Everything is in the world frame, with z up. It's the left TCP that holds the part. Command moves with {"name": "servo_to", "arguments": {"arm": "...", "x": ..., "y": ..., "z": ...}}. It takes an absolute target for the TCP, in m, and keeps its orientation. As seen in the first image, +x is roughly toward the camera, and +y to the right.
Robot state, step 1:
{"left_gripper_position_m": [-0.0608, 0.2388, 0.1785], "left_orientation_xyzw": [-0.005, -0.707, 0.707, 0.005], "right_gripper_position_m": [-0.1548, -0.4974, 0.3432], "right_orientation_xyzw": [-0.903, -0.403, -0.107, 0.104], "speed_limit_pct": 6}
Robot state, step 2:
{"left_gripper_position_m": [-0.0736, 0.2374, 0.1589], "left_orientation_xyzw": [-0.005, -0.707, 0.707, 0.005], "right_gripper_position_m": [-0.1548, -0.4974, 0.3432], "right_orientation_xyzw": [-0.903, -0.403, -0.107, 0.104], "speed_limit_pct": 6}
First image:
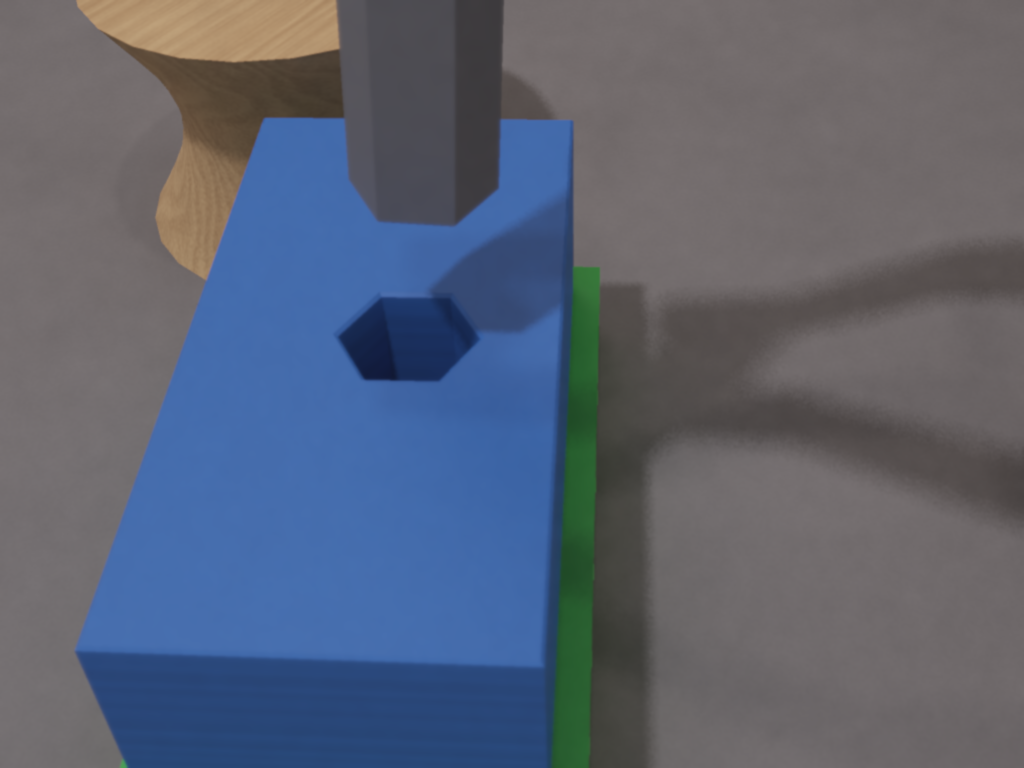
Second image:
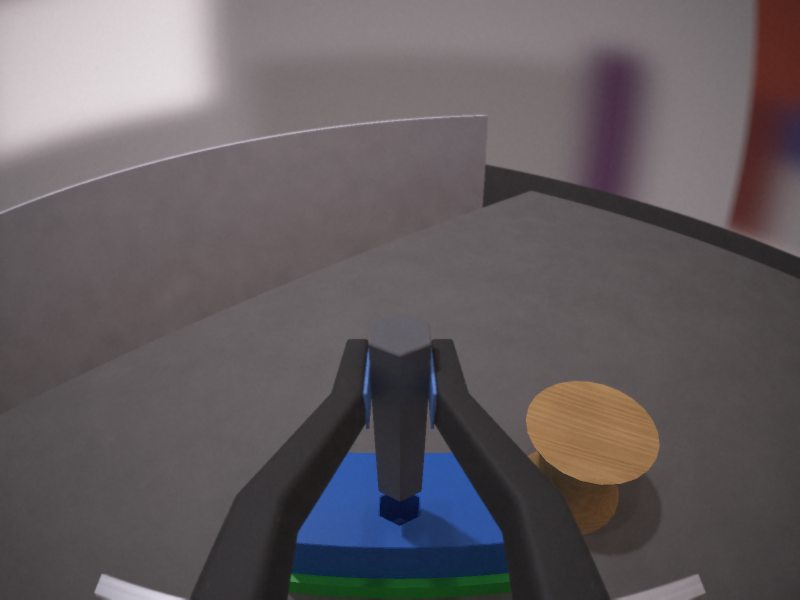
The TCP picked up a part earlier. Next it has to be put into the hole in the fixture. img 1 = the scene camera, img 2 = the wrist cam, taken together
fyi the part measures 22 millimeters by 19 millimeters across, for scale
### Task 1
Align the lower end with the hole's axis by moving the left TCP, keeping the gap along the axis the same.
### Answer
{"name": "servo_to", "arguments": {"arm": "left", "x": -0.0735, "y": 0.2327, "z": 0.1589}}

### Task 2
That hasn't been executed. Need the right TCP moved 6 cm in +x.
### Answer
{"name": "servo_to", "arguments": {"arm": "right", "x": -0.0948, "y": -0.4974, "z": 0.3432}}

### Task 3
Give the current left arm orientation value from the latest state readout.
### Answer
[-0.005, -0.707, 0.707, 0.005]
